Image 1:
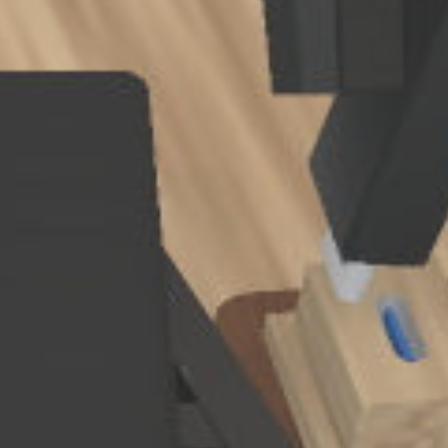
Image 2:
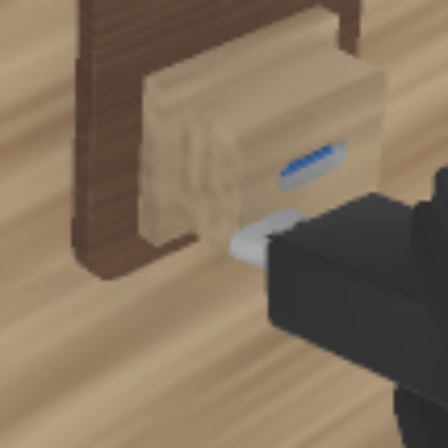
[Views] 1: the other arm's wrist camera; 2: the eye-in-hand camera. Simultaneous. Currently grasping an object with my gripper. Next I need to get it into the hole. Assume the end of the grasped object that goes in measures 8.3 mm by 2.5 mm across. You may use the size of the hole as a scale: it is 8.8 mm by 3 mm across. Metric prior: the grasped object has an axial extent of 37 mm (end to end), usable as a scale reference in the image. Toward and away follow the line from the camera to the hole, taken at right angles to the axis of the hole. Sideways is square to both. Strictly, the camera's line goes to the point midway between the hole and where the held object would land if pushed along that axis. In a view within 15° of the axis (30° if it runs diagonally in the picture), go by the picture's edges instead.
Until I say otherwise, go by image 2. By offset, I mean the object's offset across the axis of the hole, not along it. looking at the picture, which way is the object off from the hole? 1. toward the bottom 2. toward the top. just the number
1

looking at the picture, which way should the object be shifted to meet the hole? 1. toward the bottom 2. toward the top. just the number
2

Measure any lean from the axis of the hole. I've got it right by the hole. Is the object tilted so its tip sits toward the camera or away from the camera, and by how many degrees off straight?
Tip away from the camera, 5°

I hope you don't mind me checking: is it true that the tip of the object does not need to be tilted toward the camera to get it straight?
No

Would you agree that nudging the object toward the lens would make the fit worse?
Yes

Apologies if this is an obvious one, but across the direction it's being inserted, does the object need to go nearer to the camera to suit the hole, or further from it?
further

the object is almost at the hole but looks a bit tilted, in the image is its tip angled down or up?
its tip is angled down.
